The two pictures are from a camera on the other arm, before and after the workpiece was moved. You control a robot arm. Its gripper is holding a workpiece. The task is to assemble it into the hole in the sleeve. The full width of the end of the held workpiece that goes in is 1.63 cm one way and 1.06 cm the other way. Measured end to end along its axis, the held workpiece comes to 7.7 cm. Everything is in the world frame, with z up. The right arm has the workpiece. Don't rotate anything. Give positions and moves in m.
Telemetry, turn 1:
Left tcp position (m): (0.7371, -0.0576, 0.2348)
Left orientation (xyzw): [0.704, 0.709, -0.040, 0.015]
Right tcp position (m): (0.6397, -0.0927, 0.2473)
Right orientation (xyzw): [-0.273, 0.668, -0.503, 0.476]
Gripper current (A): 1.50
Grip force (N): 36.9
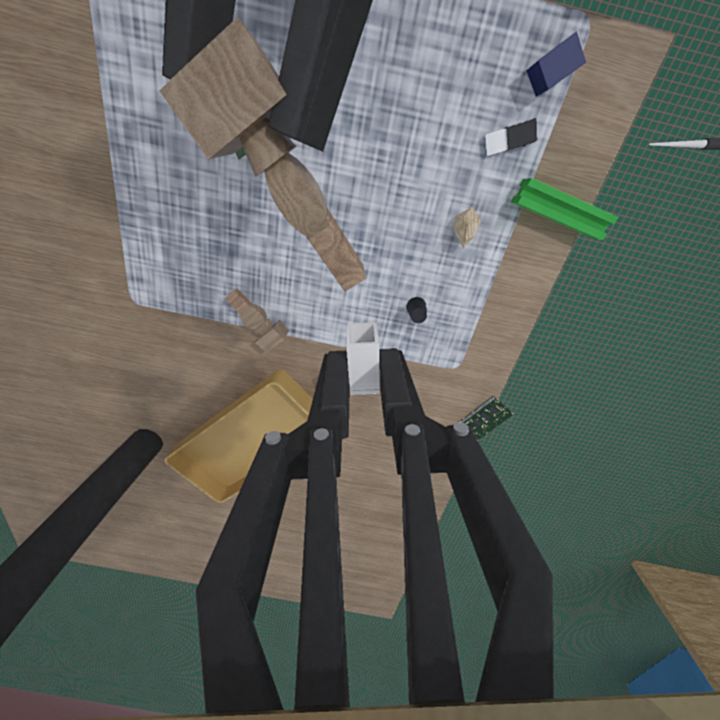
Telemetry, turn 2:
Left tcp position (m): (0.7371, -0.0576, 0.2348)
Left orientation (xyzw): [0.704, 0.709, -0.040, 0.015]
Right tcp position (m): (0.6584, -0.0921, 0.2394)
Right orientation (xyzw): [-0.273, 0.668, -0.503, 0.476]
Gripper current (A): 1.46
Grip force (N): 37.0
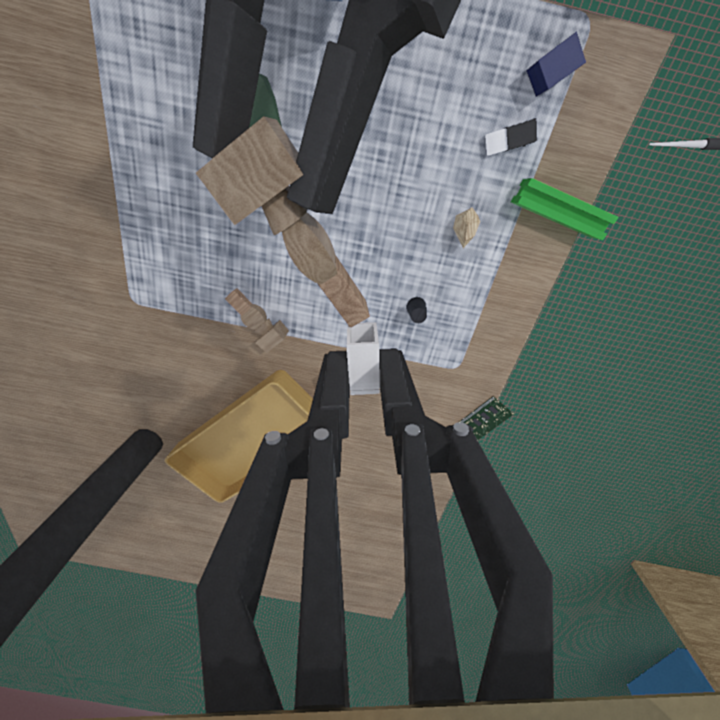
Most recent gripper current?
1.46 A

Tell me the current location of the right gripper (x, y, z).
(0.6584, -0.0921, 0.2394)

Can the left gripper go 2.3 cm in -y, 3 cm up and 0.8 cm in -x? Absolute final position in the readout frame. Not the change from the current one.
(0.7291, -0.0806, 0.2648)
